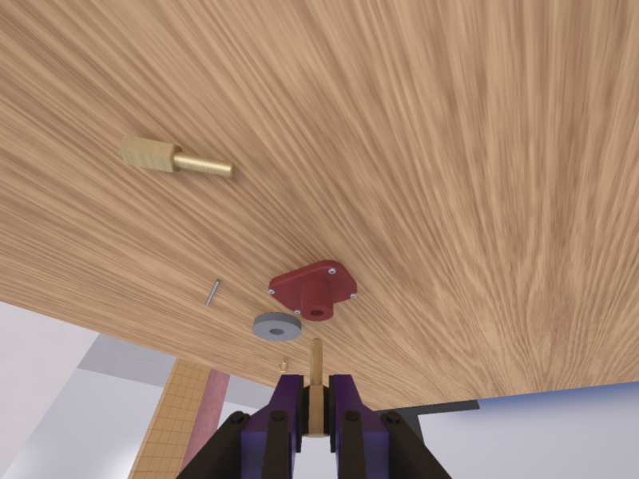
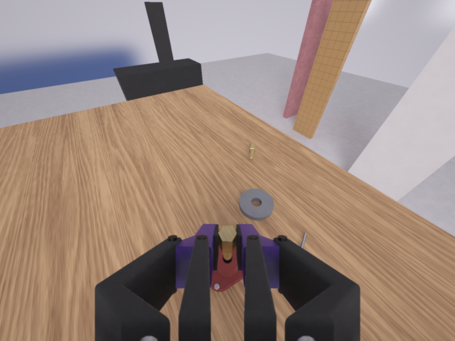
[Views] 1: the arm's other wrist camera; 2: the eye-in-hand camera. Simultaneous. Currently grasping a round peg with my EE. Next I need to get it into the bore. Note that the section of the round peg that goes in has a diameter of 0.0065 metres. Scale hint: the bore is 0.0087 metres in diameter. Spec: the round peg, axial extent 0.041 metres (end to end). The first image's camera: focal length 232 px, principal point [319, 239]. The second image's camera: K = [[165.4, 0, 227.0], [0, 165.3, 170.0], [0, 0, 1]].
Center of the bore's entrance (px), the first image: [317, 313]
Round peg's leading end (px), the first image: [316, 340]
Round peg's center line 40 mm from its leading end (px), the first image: [315, 432]
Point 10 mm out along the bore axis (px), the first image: [316, 329]
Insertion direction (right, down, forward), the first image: [0.00, -0.71, 0.71]
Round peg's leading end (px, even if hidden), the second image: [227, 255]
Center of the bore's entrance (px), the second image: [227, 257]
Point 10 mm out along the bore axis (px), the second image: [227, 253]
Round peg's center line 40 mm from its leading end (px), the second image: [227, 234]
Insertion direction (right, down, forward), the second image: [0.00, 0.71, 0.71]
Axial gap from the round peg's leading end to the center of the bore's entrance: 18.3 mm
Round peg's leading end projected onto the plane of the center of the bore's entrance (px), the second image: [227, 263]
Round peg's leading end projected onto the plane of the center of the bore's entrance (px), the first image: [316, 310]

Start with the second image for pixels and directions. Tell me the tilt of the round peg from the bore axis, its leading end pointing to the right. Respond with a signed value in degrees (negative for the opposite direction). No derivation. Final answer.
0

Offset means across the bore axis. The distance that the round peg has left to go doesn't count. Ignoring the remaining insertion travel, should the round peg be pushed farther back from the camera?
Yes.

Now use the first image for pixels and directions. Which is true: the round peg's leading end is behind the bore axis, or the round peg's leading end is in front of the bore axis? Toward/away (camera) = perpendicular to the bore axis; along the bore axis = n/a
In front

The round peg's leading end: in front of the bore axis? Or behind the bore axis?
In front
